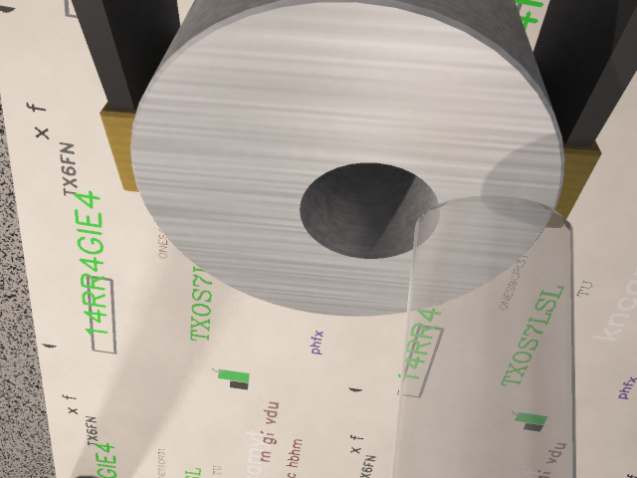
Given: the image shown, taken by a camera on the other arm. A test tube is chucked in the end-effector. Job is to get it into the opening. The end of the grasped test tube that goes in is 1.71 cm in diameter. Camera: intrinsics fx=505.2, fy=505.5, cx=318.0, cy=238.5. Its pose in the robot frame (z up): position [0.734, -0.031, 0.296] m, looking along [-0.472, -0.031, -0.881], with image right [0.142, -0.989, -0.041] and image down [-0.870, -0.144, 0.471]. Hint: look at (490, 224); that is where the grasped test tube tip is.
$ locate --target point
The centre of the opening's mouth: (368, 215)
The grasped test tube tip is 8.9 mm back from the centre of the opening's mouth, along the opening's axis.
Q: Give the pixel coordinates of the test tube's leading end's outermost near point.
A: (494, 195)
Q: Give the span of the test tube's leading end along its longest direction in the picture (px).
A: 141 px
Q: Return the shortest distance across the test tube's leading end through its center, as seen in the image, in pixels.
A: 52 px
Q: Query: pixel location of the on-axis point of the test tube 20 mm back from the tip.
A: (482, 404)
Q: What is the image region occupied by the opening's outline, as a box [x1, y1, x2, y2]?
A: [300, 162, 439, 258]
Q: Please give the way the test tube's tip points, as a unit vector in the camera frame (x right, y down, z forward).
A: [0.15, -0.93, 0.33]
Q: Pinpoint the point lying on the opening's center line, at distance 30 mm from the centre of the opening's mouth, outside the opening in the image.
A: (361, 426)
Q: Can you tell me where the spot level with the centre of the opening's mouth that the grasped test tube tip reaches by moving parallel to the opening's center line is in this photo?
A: (481, 172)
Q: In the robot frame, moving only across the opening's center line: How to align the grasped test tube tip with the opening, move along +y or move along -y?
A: +y
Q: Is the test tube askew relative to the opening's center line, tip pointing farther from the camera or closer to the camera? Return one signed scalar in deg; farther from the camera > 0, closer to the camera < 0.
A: -20
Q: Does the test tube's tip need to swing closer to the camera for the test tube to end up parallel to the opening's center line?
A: no
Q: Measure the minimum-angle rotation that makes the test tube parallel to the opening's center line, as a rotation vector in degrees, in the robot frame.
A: [2, 21, 1]
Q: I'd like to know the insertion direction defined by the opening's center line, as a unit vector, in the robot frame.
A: [0.37, 0.00, -0.93]
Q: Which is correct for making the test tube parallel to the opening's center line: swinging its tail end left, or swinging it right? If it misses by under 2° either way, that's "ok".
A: right
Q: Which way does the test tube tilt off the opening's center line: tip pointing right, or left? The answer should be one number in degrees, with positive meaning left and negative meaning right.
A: -8
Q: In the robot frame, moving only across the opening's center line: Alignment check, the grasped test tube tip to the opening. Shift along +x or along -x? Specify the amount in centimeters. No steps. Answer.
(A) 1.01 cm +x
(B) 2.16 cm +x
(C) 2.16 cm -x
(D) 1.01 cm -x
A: D
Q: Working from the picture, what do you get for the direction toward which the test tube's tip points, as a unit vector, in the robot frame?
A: [0.68, -0.03, -0.74]
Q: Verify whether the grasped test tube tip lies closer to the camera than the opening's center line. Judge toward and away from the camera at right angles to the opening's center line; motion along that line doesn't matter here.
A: yes
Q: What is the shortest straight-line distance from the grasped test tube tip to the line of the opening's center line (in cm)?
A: 1.65 cm
